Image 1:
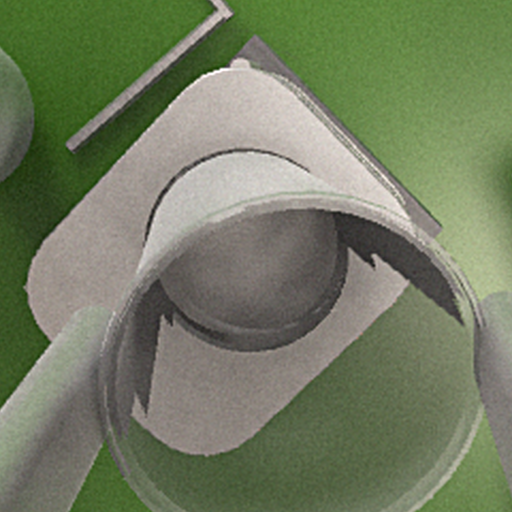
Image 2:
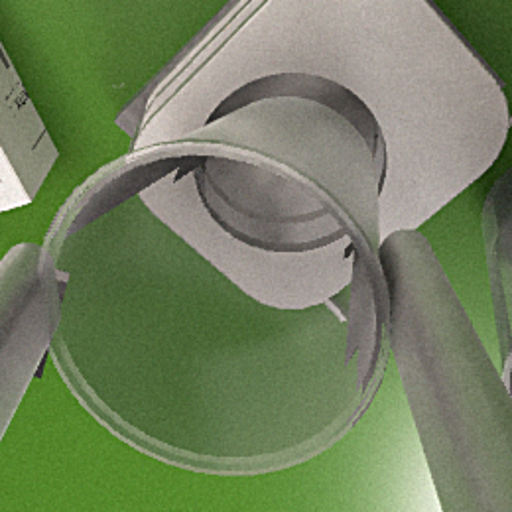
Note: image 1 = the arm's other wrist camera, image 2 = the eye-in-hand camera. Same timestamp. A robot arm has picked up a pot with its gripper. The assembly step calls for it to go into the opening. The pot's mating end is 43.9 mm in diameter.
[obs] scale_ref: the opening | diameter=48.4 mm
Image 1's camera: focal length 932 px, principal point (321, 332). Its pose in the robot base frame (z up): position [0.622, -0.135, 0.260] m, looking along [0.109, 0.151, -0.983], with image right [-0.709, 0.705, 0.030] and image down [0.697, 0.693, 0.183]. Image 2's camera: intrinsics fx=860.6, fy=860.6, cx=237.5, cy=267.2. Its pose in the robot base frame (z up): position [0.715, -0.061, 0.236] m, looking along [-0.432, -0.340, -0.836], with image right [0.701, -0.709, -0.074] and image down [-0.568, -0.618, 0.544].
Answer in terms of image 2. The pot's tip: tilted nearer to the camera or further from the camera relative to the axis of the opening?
Further

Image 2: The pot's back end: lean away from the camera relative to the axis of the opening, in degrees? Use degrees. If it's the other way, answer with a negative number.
-8.4

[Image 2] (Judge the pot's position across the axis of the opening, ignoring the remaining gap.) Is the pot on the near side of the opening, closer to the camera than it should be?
No

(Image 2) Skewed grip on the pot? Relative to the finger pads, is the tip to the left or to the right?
Right

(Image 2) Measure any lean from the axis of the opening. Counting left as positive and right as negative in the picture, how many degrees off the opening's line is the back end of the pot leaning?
11.6°

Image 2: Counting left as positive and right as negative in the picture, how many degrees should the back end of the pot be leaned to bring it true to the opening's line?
-11.6°
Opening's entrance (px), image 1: (246, 253)
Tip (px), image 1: (246, 248)
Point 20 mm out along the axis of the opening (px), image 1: (235, 268)
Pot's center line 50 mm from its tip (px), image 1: (276, 324)
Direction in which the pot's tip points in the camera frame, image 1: [-0.18, -0.36, 0.92]
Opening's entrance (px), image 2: (290, 167)
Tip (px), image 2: (287, 185)
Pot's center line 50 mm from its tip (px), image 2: (243, 259)
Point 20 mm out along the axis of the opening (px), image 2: (294, 200)
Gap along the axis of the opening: 6.3 mm
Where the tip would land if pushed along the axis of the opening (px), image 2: (286, 175)
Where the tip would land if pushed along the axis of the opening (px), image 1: (250, 243)

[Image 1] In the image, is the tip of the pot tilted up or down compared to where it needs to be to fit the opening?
up
